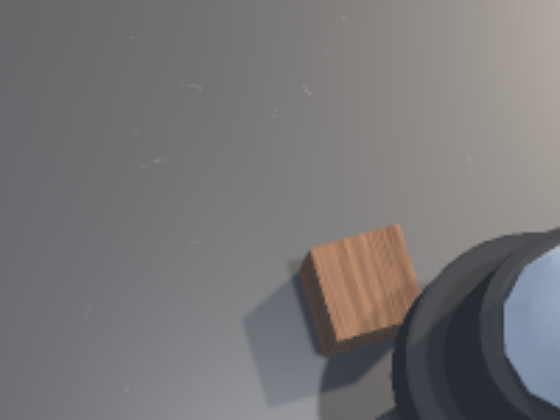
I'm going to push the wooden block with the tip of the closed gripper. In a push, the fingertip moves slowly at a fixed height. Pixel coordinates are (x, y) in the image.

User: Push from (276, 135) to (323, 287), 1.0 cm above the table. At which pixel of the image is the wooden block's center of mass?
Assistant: (360, 292)

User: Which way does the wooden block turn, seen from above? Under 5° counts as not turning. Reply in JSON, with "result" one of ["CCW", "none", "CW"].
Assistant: {"result": "CCW"}
